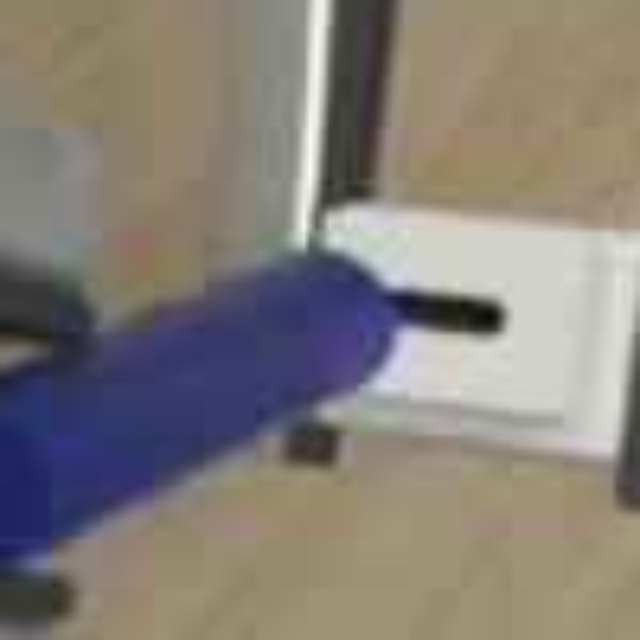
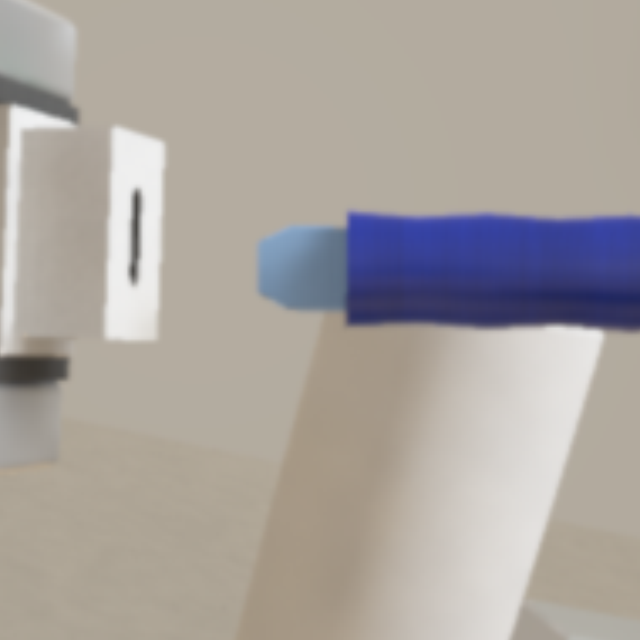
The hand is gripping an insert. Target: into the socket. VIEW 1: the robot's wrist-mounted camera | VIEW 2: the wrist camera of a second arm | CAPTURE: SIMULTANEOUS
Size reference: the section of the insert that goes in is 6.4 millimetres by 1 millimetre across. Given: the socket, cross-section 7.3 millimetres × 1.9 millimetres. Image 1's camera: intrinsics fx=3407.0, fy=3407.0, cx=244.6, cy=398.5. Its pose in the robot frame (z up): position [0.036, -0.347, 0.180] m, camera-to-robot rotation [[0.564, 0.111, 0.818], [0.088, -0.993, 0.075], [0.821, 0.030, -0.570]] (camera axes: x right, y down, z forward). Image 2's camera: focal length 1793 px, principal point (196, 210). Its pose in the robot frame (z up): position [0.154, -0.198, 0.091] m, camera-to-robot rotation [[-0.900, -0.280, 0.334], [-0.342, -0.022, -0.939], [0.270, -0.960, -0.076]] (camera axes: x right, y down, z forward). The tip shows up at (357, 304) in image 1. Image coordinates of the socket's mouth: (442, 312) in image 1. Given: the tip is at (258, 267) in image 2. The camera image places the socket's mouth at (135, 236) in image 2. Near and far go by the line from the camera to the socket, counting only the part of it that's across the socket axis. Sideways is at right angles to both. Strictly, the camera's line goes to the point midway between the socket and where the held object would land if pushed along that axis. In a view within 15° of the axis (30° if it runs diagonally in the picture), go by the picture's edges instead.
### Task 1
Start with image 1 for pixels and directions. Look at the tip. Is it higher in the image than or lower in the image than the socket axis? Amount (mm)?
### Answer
2 mm lower
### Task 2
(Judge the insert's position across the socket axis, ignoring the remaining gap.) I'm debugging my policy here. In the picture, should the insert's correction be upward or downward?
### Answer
Upward
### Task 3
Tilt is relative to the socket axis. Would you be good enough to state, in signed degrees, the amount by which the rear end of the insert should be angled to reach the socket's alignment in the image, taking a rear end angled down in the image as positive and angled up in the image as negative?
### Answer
-14.3°
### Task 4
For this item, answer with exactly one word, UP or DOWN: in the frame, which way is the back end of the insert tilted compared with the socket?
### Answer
DOWN
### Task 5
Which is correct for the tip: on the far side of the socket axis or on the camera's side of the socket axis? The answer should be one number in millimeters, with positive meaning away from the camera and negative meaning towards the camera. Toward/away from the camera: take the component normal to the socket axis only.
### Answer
2
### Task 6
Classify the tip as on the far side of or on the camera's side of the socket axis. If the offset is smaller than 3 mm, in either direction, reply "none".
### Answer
none
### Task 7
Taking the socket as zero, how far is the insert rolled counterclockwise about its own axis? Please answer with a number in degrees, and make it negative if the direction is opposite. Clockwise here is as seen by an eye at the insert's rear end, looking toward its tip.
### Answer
-5.4
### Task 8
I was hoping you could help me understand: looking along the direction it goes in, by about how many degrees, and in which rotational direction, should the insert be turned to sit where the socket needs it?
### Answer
5.4° counterclockwise
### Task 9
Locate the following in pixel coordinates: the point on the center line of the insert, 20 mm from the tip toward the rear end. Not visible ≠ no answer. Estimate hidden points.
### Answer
(236, 360)
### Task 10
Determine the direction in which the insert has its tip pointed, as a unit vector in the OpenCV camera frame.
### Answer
[0.33, -0.17, 0.93]
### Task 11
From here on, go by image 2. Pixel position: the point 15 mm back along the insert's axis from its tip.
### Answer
(458, 270)
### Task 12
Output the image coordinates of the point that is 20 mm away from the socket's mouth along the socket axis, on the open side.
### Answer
(389, 239)
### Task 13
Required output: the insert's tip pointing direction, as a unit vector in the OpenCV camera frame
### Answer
[-1.00, -0.01, 0.08]
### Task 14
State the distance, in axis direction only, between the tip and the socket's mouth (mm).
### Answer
10
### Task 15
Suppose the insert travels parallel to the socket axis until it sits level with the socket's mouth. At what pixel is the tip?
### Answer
(139, 265)
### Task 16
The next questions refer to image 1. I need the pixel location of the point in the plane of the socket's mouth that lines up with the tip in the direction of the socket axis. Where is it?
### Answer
(404, 325)
